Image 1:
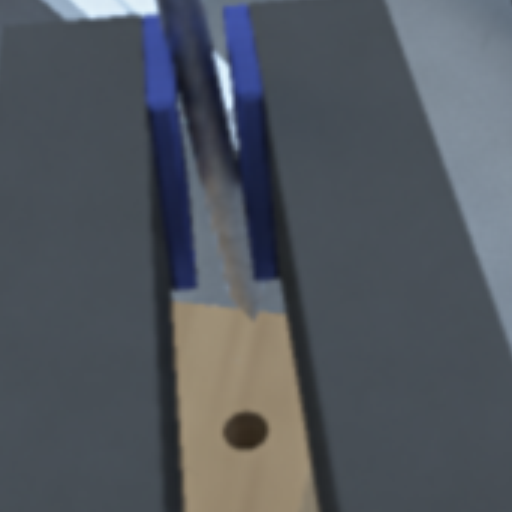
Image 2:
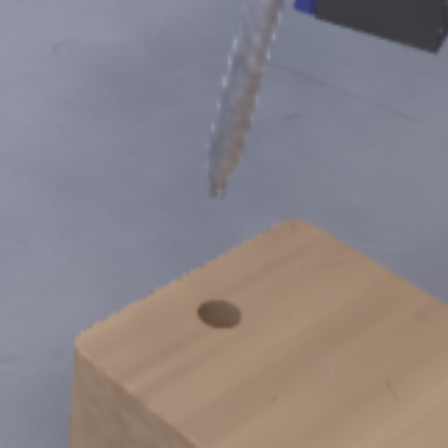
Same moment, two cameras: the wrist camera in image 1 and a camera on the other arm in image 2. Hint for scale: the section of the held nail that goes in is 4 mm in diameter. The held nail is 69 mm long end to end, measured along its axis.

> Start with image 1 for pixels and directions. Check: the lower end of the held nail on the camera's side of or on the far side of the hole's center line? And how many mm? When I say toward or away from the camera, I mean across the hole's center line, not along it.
Far side, 3 mm
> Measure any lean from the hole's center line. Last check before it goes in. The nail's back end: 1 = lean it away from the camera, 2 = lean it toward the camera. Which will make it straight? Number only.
1
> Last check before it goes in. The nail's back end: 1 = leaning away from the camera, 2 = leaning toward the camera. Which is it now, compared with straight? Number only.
2
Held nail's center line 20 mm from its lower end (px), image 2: (254, 38)
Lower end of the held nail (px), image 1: (253, 318)
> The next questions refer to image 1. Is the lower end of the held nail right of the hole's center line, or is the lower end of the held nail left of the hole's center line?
Right
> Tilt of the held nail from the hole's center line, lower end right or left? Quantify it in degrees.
Right, 4 deg
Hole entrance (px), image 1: (245, 430)
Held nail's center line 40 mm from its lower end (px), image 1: (197, 78)
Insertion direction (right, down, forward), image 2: [-0.04, 0.77, 0.63]
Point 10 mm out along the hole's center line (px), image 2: (230, 250)
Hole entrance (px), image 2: (219, 314)
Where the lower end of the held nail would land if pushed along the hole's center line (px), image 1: (261, 409)
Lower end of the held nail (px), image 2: (212, 196)
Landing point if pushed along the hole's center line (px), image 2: (193, 319)
